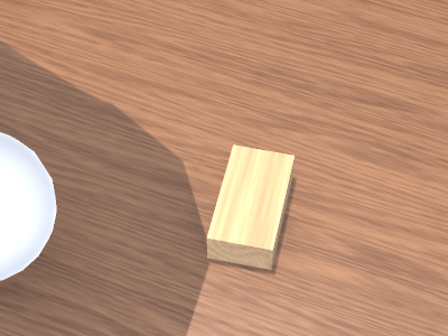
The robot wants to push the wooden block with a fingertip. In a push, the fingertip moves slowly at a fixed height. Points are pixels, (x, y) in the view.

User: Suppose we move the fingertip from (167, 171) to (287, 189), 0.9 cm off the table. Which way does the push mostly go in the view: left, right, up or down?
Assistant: right

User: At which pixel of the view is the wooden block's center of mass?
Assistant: (251, 205)

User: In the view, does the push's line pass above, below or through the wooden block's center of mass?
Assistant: Above it

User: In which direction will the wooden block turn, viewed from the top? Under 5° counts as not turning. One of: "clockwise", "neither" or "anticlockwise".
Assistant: clockwise
